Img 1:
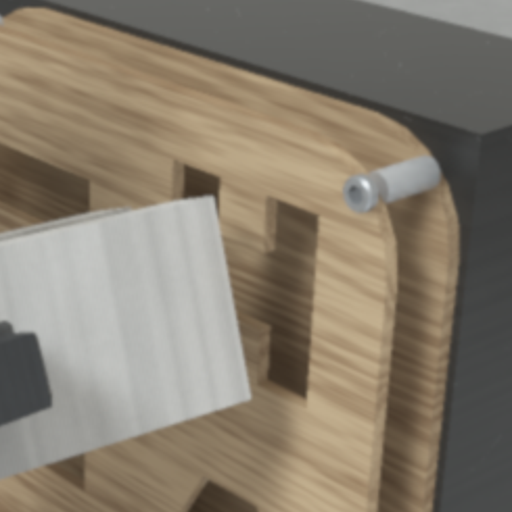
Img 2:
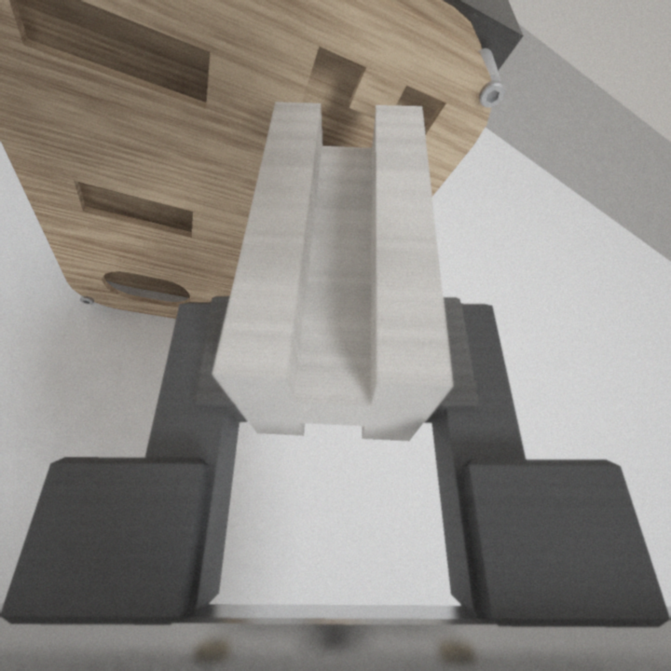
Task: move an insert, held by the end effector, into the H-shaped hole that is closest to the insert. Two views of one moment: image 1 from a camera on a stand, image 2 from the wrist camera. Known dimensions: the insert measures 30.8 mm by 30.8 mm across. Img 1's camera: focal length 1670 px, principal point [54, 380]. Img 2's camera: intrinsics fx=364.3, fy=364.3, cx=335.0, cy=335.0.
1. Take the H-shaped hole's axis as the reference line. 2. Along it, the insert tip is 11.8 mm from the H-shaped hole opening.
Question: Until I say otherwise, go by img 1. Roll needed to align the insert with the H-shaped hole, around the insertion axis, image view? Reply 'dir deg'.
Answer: cw 21

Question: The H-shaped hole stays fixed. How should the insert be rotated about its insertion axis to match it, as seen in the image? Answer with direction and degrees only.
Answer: clockwise 21 degrees

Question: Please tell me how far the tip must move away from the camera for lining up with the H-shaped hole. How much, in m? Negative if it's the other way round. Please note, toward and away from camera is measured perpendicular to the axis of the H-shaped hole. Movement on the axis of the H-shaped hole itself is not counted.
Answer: -0.003

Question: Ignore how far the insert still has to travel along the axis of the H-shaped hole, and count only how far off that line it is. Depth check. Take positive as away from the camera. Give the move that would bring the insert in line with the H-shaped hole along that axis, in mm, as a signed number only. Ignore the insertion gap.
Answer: -3

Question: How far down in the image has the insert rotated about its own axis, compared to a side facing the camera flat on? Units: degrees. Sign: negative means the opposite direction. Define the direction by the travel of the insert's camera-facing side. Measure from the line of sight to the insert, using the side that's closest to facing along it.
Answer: 7
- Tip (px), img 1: [171, 301]
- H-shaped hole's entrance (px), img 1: [238, 282]
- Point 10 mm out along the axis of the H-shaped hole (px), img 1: [191, 298]
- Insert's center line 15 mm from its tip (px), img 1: [92, 322]
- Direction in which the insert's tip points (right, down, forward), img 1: [0.83, -0.24, 0.51]
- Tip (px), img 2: [346, 169]
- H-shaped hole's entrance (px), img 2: [357, 138]
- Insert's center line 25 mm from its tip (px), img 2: [342, 245]
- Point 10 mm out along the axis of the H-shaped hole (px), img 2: [358, 164]
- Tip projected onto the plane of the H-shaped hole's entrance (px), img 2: [345, 137]
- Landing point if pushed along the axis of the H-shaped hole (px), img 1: [226, 282]
